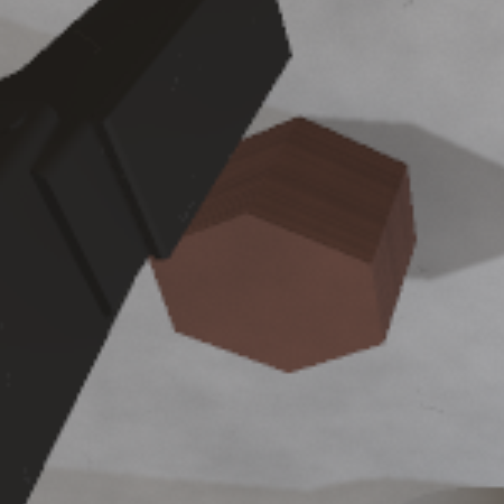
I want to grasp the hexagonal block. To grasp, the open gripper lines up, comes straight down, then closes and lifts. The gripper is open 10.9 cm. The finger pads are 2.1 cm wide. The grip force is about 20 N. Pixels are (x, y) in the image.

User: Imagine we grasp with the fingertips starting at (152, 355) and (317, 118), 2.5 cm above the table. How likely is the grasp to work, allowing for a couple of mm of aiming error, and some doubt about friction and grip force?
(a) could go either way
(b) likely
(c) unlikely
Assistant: b
